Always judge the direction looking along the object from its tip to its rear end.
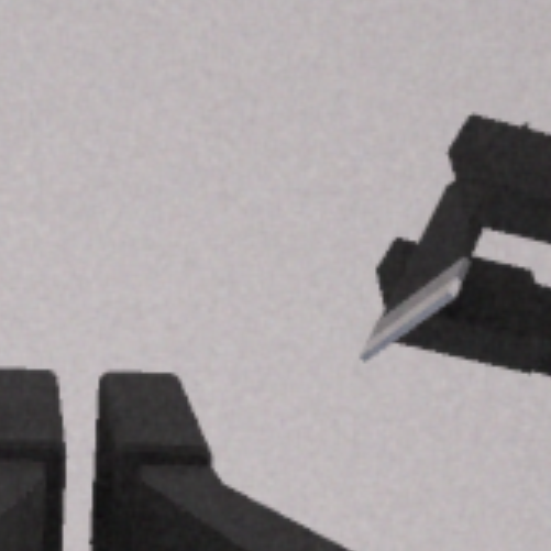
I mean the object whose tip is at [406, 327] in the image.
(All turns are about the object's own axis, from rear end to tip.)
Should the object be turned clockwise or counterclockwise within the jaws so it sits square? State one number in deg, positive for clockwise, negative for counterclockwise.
-19
